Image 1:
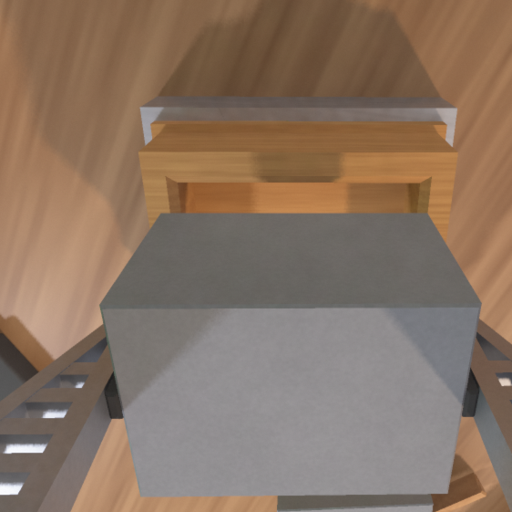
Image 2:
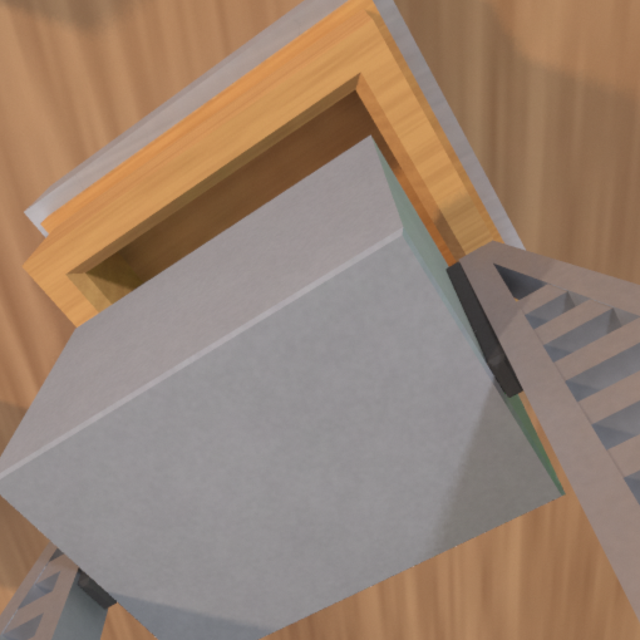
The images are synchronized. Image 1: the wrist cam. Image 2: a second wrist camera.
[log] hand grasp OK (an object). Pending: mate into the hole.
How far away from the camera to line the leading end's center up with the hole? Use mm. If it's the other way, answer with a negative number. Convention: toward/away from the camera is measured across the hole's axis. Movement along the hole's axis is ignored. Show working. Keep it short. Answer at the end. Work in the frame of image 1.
Image 1: leading end at (295, 295), hole at (299, 266)
Image 2: leading end at (285, 333), hole at (280, 285)
Let g be the gap along the axis, d the offset away from image 1's camera, and s the offset to the right in image 1
s ≈ -0.8 mm
In image 1 it looks 6.1 mm out along the axis: 0.41 g + 0.91 d + 0.01 s = 6.1
In image 2 it looks 7.1 mm out along the axis: 0.39 g - 0.75 d + 0.54 s = 7.1
Solving: g = 17.3 mm, d = -1.1 mm
Answer: +1.1

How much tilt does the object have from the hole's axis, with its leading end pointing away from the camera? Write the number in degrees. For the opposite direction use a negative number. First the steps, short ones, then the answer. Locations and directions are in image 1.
If it were straight, the object would be seen about 27° from end-on
It's seen about 27° from end-on
Its back end leans 27 - 27 = 0°
Answer: 0

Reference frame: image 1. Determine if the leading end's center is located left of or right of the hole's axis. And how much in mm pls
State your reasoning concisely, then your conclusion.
Leading end at (295, 295), hole at (299, 266)
Gap along the axis ≈ 17.4 mm
Pushed straight in, it lands at (296, 262)
Its miss has a component of 3.4 px left
Scale that way ≈ 4.22 px/mm
Offset = 3.4 / 4.22 = 0.8 mm
Answer: Left, 0.8 mm

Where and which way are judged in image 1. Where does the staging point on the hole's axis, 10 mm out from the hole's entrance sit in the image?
(299, 285)

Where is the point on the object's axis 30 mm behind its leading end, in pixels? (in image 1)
(294, 379)

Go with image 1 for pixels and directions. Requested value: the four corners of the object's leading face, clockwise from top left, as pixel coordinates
(163, 214), (424, 214), (408, 364), (184, 366)

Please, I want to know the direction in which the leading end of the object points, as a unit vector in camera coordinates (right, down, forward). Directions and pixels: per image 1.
[-0.02, -0.51, 0.86]

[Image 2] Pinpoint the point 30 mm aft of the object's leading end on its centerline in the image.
(280, 446)

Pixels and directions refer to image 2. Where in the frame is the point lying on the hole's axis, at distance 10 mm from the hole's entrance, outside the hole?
(278, 309)

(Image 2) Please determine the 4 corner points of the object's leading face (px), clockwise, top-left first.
(80, 328), (369, 138), (487, 338), (220, 484)

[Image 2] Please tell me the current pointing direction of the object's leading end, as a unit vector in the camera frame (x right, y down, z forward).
[-0.01, -0.51, 0.86]

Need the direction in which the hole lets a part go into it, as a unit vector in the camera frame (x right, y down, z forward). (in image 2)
[-0.01, -0.51, 0.86]

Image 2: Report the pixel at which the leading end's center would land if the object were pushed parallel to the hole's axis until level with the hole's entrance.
(287, 287)

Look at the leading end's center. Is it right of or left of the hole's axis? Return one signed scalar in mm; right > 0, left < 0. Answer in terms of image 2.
+1.3

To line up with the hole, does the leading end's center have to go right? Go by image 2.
No
